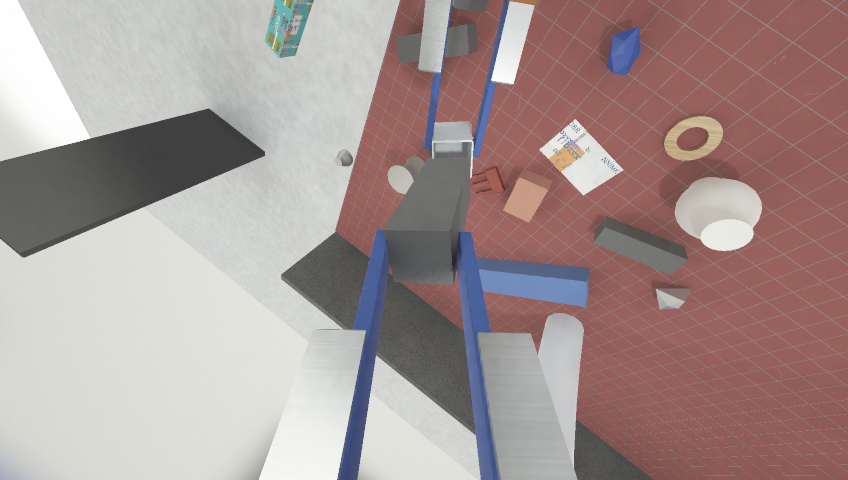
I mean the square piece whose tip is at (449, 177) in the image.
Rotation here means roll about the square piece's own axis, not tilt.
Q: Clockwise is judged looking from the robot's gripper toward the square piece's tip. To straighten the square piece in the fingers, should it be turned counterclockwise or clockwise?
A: Clockwise
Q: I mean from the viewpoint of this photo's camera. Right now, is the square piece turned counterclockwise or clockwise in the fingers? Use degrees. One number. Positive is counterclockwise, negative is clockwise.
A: +7
